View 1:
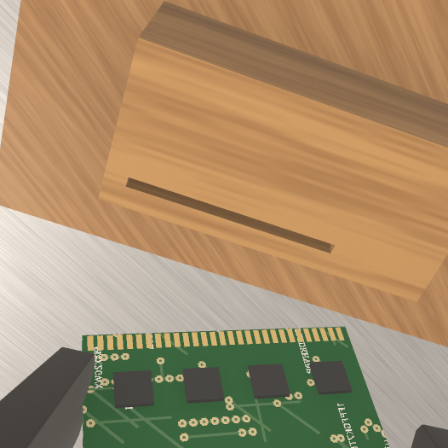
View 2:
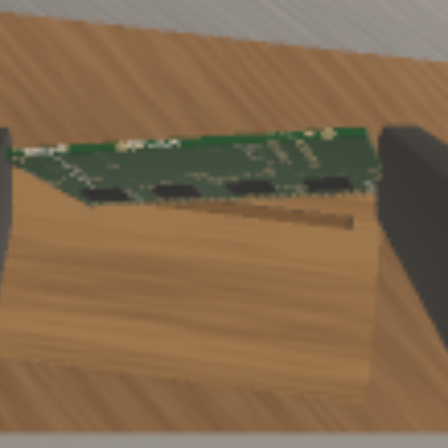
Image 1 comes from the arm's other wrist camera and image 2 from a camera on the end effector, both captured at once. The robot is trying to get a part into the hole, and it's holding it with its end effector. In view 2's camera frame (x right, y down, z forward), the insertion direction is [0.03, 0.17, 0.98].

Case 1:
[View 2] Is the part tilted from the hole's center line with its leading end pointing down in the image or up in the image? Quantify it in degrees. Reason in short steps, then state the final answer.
Leading end at (233, 196)
30 mm back along its center line: (196, 163)
If it were straight, that would be at (250, 187)
The difference has a component of 24.8 px up in the image
At about 5.91 px/mm, that's 24.8 / 5.91 = 4.2 mm
Its rear end leans asin(4.2 / 30) = 8° that way, so its leading end points down in the image
=> Down, 8°
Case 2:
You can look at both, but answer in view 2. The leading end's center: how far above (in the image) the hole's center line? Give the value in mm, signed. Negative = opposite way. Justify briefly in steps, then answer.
Leading end at (233, 196), hole at (223, 207)
Gap along the axis ≈ 45.8 mm
Pushed straight in, it lands at (214, 206)
Its miss has a component of 1.2 px up in the image
Scale that way ≈ 4.23 px/mm
Offset = 1.2 / 4.23 = 0.3 mm
=> 0.3
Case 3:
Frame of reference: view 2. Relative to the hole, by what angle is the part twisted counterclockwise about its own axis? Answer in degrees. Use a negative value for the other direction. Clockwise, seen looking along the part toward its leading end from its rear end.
7
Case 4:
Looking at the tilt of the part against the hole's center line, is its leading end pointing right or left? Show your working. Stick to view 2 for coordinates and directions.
Leading end at (233, 196)
30 mm back along its center line: (196, 163)
If it were straight, that would be at (250, 187)
The difference has a component of 53.3 px left
At about 5.91 px/mm, that's 53.3 / 5.91 = 9.0 mm
Its rear end leans asin(9.0 / 30) = 17° that way, so its leading end points right
=> Right
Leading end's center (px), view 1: (220, 332)
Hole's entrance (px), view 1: (231, 216)
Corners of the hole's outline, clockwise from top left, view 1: (128, 177), (335, 245), (330, 253), (125, 186)
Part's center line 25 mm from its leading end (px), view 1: (241, 437)
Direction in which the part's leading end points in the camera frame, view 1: [-0.19, -0.68, 0.71]
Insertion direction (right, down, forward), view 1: [0.08, -0.53, 0.84]
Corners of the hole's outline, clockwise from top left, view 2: (97, 185), (353, 216), (352, 230), (95, 199)
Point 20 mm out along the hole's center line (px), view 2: (231, 204)
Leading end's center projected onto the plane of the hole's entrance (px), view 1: (239, 218)
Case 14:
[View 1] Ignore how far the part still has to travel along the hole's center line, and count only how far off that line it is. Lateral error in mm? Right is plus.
2.1 mm
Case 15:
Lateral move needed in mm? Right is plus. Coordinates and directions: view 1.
-2.1 mm
